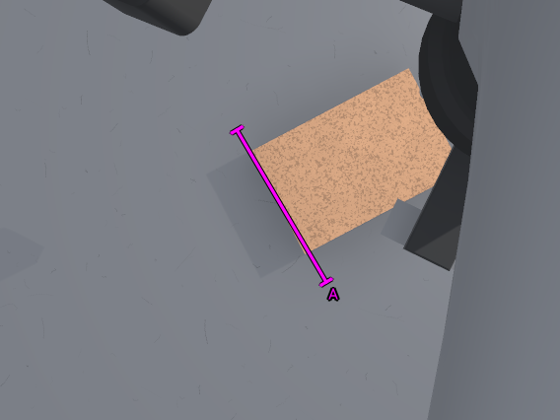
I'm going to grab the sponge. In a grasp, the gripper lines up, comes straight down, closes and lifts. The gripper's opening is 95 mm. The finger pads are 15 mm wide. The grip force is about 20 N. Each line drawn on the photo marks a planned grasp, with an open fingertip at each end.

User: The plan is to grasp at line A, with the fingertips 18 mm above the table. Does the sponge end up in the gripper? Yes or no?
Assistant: Yes
